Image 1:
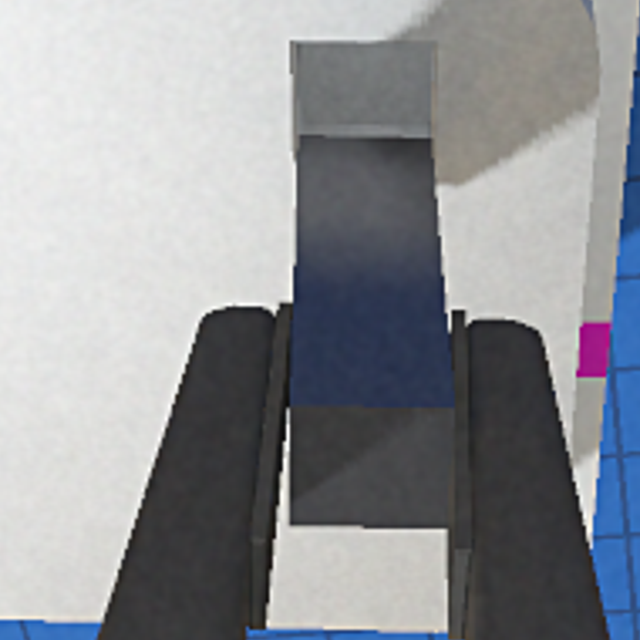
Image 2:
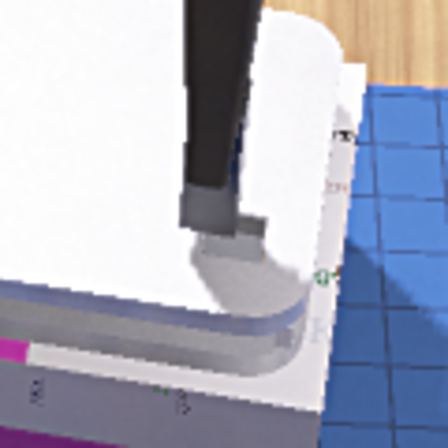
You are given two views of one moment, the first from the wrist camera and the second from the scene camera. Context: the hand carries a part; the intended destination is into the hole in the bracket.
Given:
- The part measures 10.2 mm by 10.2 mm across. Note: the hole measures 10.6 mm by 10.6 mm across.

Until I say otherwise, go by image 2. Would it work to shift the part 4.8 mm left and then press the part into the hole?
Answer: Not yet. That move goes the wrong way. Swing the part's rear end 3° to the far side, pivoting on its tip. Move the part 4.8 mm right. Then slide it straight in.
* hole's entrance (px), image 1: [364, 104]
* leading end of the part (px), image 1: [362, 191]
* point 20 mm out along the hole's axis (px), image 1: [354, 255]
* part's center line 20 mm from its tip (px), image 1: [366, 357]
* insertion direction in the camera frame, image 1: [0.04, -0.52, 0.86]
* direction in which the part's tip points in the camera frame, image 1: [-0.01, -0.52, 0.85]
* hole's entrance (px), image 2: [234, 234]
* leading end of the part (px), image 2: [210, 211]
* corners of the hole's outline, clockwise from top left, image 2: [209, 208], [267, 217], [260, 261], [201, 252]
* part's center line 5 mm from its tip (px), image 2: [212, 193]
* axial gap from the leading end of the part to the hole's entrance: 5.2 mm
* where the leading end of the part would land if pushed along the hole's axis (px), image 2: [208, 230]
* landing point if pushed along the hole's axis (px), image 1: [364, 155]
